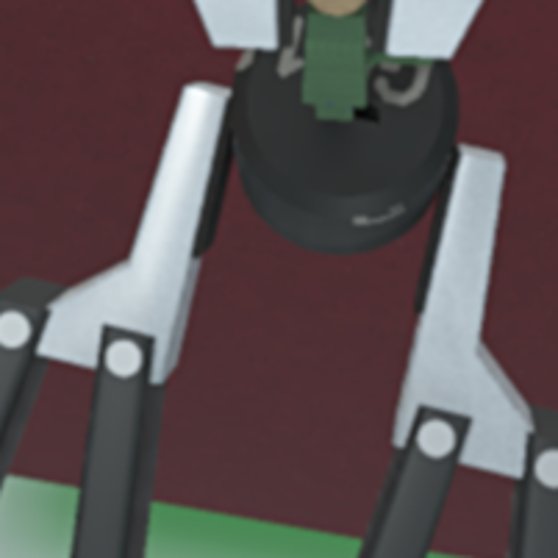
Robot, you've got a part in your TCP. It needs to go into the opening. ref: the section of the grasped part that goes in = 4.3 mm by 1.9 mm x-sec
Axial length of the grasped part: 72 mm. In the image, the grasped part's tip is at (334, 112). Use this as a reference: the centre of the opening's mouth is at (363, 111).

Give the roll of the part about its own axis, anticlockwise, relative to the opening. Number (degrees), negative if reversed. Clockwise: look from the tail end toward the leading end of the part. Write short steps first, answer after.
Across its leading end, its midline runs from (316, 111) to (351, 113)
Matched to the opening, that would run from (317, 108) to (351, 116)
So it's rolled about 10° anticlockwise
So: 10

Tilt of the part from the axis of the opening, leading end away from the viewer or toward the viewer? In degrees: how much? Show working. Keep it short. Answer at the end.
Leading end at (334, 112)
30 mm back along its center line: (335, 50)
If it were straight, that would be at (339, 35)
The difference has a component of 15.2 px toward the viewer
At about 9.13 px/mm, that's 15.2 / 9.13 = 1.7 mm
Its tail end leans asin(1.7 / 30) = 3° that way, so its leading end points away from the viewer
So: away, 3°

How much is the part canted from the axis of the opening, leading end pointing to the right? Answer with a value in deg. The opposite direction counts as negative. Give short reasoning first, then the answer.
Leading end at (334, 112)
30 mm back along its center line: (335, 50)
If it were straight, that would be at (339, 35)
The difference has a component of 2.5 px to the left
At about 9.59 px/mm, that's 2.5 / 9.59 = 0.3 mm
Its tail end leans asin(0.3 / 30) = 1° that way, so its leading end points to the right
So: 1

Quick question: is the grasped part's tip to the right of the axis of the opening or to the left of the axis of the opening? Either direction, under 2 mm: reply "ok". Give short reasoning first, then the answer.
Leading end at (334, 112), opening at (363, 111)
Gap along the axis ≈ 1.5 mm
Pushed straight in, it lands at (334, 115)
Its miss has a component of 28.4 px to the left
Scale that way ≈ 8.24 px/mm
Offset = 28.4 / 8.24 = 3.4 mm
So: left

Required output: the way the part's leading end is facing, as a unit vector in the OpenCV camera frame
[0.04, 0.27, 0.96]
